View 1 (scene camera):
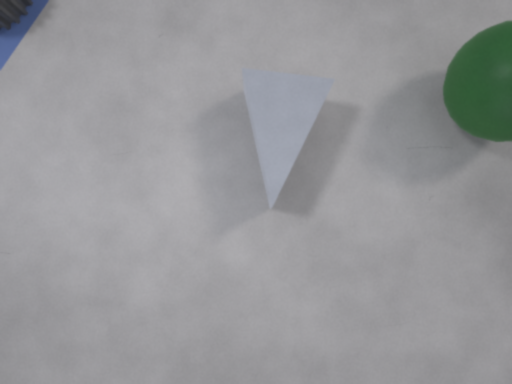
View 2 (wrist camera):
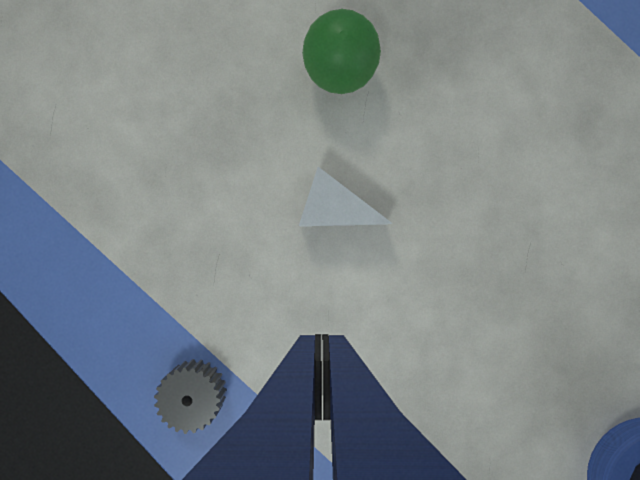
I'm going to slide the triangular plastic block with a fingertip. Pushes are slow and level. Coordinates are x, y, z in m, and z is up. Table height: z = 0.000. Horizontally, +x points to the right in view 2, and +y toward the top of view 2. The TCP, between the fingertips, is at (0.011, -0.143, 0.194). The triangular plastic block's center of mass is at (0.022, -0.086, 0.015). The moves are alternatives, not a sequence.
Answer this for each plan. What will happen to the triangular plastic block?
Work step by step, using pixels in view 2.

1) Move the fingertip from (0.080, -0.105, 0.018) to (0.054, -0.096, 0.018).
Center of mass: (335, 206)
Path: (418, 233) to (381, 220)
The line of the push goes through the center of mass.
That leaves almost no lever to turn it.
Answer: It slides along with almost no turn.

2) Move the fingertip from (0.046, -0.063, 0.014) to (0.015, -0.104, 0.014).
Center of mass: (335, 206)
Path: (370, 175) to (326, 232)
Looking along the push, its line passes 0.006 m left of the center of mass.
Pushing on the left turns it clockwise.
Answer: It slides, and turns clockwise by about 55° (seen from above).

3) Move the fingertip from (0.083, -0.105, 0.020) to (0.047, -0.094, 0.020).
Center of mass: (335, 206)
Path: (422, 234) to (372, 217)
The line of the push goes through the center of mass.
That leaves almost no lever to turn it.
Answer: It slides along with almost no turn.

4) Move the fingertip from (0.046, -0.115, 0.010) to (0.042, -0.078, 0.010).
Center of mass: (335, 206)
Path: (368, 246) to (364, 197)
Looking along the push, its line passes 0.021 m right of the center of mass.
Pushing on the right turns it counterclockwise.
Answer: It slides, and turns counterclockwise by about 45° (seen from above).

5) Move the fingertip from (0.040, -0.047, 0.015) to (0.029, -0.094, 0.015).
Center of mass: (335, 206)
Path: (361, 152) to (346, 218)
Looking along the push, its line passes 0.009 m left of the center of mass.
Pushing on the left turns it clockwise.
Answer: It slides, and turns clockwise by about 35° (seen from above).

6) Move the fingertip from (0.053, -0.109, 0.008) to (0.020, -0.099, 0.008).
Center of mass: (335, 206)
Path: (378, 239) to (333, 225)
Looking along the push, its line passes 0.014 m left of the center of mass.
The fingertip meets that side 72° from head-on, so it slides along it, and the force ends up near the center of mass.
Answer: It slides along with almost no turn.
